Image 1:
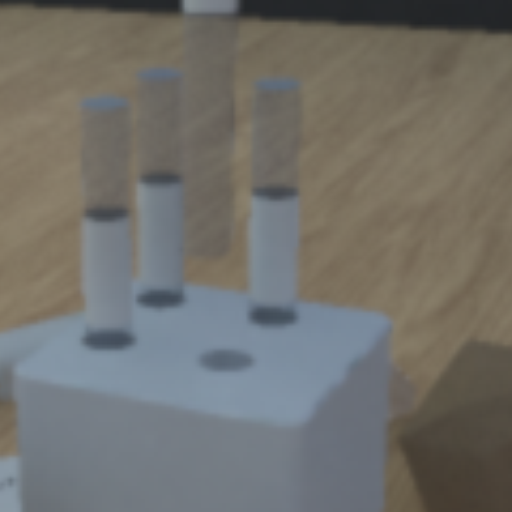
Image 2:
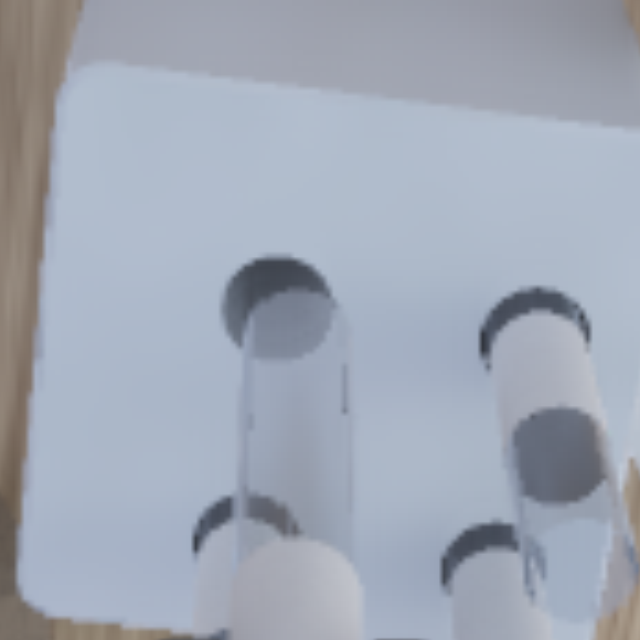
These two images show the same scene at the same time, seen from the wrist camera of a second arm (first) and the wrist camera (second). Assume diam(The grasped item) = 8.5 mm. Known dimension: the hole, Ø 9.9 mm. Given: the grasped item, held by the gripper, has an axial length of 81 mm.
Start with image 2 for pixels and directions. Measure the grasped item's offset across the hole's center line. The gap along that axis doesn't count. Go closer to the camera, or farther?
Farther.
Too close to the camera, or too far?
Too close.
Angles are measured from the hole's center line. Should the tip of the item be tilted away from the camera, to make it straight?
Yes
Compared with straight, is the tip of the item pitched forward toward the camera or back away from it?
The tip is pitched forward toward the camera.
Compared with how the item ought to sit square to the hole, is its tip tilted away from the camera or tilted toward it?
Toward it
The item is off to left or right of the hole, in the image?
Right
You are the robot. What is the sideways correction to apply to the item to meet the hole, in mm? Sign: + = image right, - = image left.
-1.7 mm
